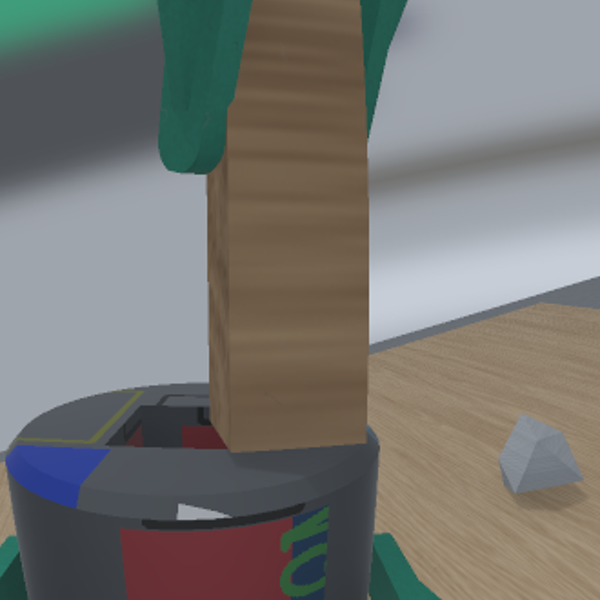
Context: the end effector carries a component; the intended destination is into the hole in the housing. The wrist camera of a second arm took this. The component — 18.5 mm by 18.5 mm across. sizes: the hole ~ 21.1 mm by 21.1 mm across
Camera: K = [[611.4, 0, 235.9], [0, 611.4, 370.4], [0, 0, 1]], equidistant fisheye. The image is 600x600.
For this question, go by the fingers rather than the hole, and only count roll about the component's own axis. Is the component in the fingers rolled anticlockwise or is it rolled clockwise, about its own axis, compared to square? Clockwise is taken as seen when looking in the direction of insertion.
clockwise
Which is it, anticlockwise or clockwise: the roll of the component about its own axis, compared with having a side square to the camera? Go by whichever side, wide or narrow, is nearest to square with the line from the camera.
anticlockwise
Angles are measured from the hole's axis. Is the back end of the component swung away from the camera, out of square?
Yes
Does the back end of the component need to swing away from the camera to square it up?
No
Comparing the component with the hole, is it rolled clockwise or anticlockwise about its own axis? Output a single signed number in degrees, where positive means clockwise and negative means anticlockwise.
-17
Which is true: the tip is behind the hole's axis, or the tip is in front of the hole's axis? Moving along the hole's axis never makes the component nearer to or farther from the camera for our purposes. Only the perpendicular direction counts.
in front
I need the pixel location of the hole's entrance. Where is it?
[188, 425]
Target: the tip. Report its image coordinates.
[282, 431]
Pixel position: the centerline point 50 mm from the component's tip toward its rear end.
[279, 86]
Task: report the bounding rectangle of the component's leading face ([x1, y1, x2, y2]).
[209, 414, 366, 452]
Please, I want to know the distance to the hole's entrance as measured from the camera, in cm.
9.6 cm
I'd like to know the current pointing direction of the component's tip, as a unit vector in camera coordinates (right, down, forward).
[0.01, 0.99, 0.15]
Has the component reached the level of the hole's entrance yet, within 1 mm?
yes
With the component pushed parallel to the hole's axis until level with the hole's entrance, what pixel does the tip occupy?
[282, 437]
